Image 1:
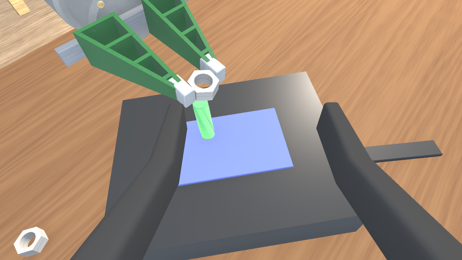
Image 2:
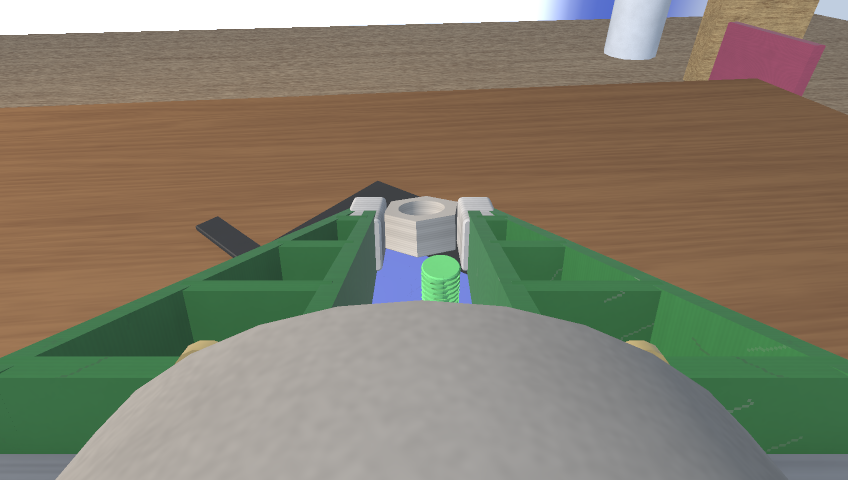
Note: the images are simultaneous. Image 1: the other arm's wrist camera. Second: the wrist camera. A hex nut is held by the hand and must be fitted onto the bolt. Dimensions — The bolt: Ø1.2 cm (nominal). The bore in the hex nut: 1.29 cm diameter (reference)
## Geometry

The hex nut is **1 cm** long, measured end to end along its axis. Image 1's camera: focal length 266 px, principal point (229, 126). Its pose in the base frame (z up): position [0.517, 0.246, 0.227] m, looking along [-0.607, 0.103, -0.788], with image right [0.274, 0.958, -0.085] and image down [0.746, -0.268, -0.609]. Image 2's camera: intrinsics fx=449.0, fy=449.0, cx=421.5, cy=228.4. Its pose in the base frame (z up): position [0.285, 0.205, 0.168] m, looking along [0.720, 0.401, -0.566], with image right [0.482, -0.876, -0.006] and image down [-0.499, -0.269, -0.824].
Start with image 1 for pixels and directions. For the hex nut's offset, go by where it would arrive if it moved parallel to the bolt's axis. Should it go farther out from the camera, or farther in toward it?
Farther in toward the camera, 2.9 mm.

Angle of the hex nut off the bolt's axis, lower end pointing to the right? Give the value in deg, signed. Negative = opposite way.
-8

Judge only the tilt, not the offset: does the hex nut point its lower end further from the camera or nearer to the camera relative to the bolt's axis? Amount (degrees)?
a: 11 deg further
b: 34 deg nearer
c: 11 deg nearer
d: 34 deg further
a
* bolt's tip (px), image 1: (199, 102)
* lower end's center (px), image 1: (203, 89)
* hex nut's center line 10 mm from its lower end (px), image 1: (203, 81)
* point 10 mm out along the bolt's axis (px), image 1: (197, 93)
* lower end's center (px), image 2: (422, 241)
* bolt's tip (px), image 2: (441, 266)
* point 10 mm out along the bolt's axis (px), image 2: (441, 238)
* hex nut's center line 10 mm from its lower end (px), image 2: (421, 208)
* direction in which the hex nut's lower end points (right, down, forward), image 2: [0.03, 0.93, 0.36]
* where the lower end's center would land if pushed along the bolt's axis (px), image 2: (422, 266)
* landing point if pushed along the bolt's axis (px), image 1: (205, 98)
